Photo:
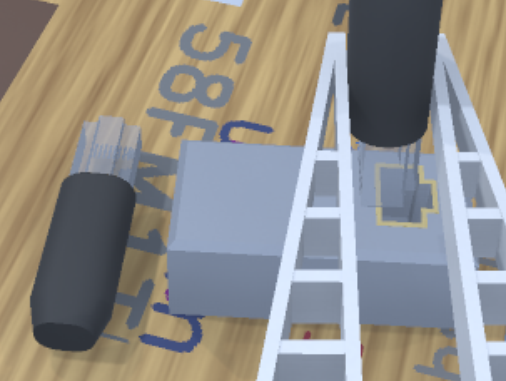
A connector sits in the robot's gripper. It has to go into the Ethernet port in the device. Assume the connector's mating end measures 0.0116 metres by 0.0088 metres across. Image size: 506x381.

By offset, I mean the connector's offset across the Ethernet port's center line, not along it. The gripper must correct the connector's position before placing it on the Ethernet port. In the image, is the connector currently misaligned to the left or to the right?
To the left
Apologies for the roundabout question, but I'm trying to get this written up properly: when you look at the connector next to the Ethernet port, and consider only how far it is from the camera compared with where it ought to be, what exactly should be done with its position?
Move it farther from the camera
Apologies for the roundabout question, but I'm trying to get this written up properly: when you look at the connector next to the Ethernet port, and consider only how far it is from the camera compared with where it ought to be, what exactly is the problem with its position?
It's too close to the camera
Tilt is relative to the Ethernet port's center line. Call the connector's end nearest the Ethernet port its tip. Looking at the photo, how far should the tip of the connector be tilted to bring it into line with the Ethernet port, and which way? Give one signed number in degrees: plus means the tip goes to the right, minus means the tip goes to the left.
-3°
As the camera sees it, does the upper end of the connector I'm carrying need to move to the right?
Yes
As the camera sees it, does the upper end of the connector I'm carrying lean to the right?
No
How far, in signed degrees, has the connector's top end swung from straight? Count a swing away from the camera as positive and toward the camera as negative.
+2°
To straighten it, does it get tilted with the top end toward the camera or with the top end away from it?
Top toward
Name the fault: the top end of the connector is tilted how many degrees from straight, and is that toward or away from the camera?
2 degrees away from the camera
